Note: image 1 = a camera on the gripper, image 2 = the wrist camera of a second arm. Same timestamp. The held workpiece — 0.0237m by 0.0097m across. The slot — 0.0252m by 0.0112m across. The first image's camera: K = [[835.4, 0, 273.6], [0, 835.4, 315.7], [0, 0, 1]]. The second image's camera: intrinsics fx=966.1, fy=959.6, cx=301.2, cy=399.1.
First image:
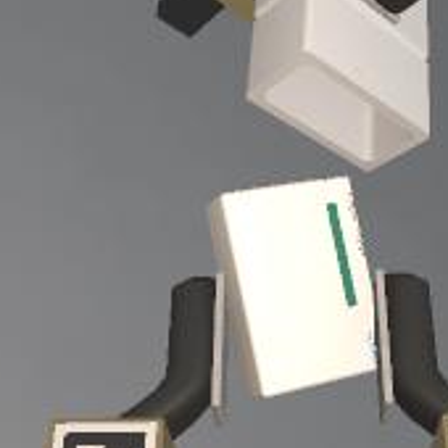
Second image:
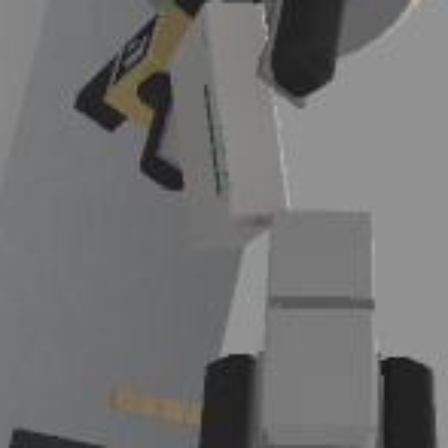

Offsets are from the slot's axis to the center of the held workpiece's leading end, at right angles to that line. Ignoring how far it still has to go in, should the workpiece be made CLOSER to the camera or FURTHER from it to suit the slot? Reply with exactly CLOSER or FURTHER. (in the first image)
CLOSER
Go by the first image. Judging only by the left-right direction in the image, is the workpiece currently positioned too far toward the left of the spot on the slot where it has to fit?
Yes
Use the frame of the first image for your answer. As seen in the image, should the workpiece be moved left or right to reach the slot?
Right
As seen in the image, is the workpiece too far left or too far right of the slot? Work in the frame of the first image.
Too far left
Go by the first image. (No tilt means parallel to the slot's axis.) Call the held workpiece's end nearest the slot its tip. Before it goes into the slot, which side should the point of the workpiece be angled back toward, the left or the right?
It should be angled back toward the right.
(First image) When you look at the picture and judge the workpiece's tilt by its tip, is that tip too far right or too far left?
The tip is too far left.
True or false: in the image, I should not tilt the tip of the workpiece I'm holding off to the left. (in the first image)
True
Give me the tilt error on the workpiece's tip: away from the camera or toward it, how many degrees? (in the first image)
Toward the camera, 26°
